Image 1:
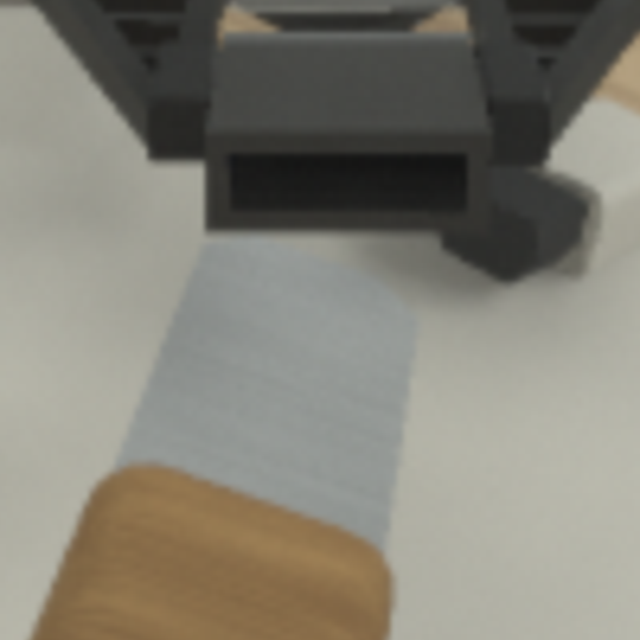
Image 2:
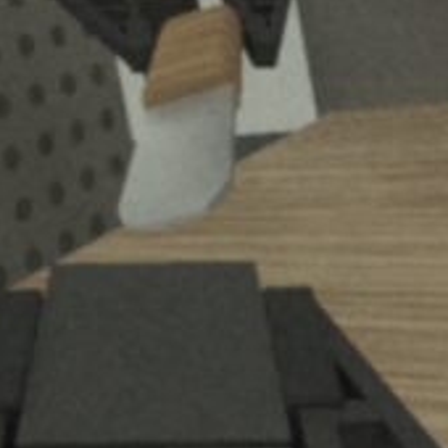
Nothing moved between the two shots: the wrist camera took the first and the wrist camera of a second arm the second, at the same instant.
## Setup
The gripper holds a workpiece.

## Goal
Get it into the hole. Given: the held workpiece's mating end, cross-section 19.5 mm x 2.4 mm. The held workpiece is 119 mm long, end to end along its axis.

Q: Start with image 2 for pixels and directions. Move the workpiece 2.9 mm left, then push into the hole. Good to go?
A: No. Tilt the workpiece's back end 4.8 degrees left, pivoting on its leading end. Roll it 18.4 degrees counterclockwise, as seen from its back end. Then make that move, and slide it straight in.

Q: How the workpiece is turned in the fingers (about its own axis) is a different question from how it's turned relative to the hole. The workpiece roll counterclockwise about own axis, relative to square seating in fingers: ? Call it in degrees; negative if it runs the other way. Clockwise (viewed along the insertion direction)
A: -18.2
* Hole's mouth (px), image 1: [347, 182]
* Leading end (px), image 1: [315, 262]
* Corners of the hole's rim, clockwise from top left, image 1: [228, 152], [467, 154], [466, 213], [228, 211]
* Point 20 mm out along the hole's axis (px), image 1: [348, 246]
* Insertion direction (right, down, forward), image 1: [0.05, -0.31, 0.95]
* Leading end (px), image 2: [172, 220]
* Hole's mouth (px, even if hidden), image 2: [153, 296]
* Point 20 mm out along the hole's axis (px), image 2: [153, 228]
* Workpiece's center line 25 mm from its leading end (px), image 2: [181, 161]
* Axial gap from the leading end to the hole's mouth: 23.3 mm
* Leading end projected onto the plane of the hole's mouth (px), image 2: [175, 298]
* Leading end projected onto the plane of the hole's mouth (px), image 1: [317, 186]
